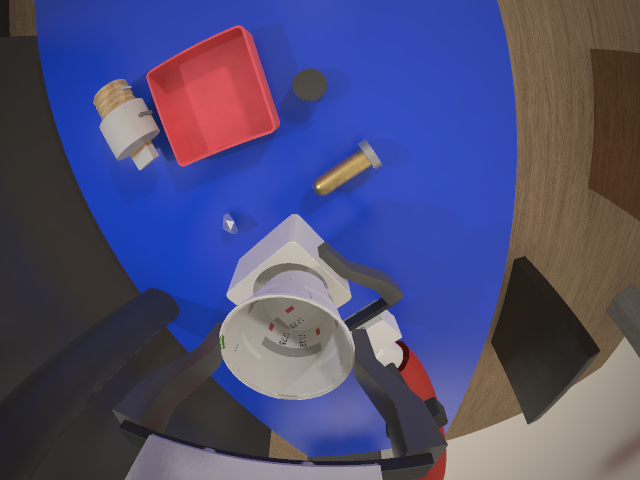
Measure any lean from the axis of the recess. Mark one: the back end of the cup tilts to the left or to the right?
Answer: left
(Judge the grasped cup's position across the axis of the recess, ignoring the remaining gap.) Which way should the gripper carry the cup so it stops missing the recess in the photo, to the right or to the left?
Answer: It should carry it to the left.
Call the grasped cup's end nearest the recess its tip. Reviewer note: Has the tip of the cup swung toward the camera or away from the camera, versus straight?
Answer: The tip has swung 13° away from the camera.
